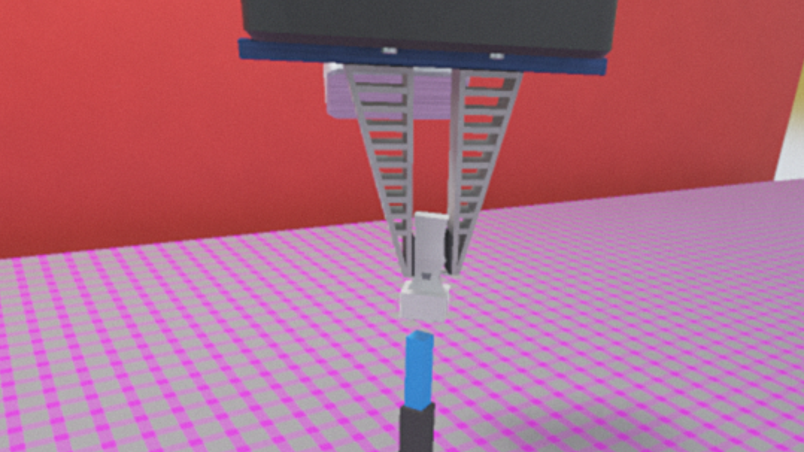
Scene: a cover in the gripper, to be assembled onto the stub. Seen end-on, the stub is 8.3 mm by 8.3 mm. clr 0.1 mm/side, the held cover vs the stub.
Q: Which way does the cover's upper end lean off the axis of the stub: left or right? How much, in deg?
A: right, 2.3 deg
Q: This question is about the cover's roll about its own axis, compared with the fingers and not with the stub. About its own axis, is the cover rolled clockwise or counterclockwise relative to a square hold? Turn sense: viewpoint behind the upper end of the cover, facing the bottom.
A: clockwise
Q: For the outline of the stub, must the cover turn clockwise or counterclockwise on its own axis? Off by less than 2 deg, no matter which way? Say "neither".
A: clockwise
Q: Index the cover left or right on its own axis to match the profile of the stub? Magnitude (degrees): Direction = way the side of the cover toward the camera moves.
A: left, 24.5 deg
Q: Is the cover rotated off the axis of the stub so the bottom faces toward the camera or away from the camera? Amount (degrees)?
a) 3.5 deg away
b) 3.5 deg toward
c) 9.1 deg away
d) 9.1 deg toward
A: b
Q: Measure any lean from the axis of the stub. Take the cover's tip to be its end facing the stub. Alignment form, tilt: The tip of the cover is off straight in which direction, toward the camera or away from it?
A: The tip is off straight by 3.5° toward the camera.
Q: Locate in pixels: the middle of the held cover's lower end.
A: [424, 313]
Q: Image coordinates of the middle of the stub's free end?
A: [420, 335]
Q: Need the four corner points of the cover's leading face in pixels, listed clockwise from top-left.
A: [404, 304], [448, 308], [444, 323], [398, 318]
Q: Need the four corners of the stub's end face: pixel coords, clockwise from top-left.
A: [405, 336], [416, 329], [434, 334], [423, 341]
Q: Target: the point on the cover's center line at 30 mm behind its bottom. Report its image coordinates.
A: [430, 239]
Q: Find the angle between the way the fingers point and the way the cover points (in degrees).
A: 5.6 deg
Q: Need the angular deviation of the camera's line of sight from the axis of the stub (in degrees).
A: 65.3 deg
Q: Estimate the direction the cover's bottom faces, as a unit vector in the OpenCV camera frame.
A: [-0.11, 0.93, 0.35]
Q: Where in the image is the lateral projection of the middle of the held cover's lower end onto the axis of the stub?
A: [420, 315]
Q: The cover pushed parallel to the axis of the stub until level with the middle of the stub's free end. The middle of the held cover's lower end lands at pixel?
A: [423, 333]
